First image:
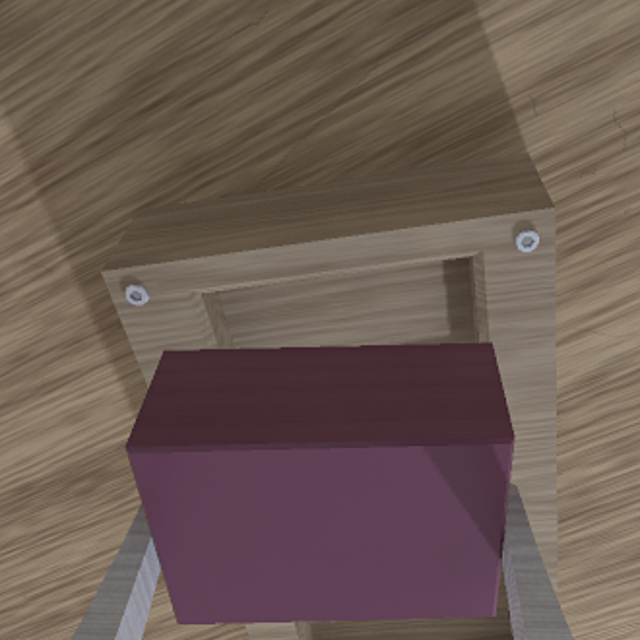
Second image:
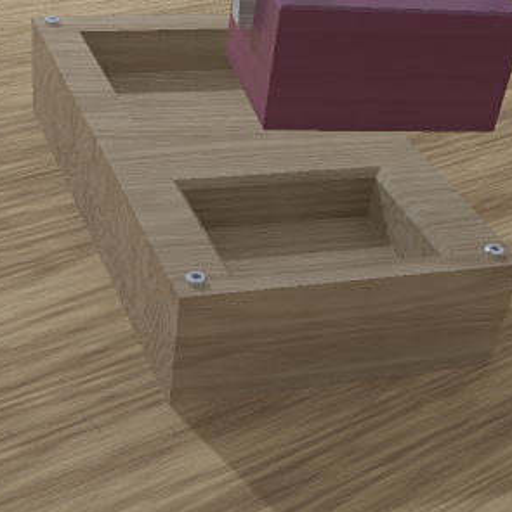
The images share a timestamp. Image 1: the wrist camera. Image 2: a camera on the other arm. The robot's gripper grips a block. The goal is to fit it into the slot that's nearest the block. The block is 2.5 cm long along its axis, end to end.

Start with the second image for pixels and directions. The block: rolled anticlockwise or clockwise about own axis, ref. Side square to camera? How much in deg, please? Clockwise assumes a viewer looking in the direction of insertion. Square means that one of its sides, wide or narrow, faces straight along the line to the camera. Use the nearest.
22° anticlockwise

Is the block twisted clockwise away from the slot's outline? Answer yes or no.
Yes

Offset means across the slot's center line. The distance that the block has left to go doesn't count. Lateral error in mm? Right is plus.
4.6 mm

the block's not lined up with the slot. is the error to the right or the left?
to the right

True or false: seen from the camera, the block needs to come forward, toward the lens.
False

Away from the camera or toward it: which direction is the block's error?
Toward the camera.
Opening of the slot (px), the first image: [351, 365]
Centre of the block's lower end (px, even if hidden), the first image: [335, 436]
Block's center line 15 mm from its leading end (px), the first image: [331, 496]
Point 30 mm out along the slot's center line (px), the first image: [348, 455]
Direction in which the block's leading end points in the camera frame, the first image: [-0.02, -0.61, 0.79]
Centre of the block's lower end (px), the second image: [355, 94]
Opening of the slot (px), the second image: [311, 216]
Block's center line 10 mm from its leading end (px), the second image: [364, 48]
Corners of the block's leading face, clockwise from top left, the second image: [228, 58], [433, 62], [489, 132], [264, 130]
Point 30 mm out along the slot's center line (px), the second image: [333, 98]
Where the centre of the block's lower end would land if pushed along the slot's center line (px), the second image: [327, 233]
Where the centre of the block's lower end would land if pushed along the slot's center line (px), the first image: [341, 331]

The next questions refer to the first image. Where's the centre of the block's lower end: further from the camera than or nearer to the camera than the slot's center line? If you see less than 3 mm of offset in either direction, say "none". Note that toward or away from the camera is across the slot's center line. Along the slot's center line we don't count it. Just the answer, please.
Nearer
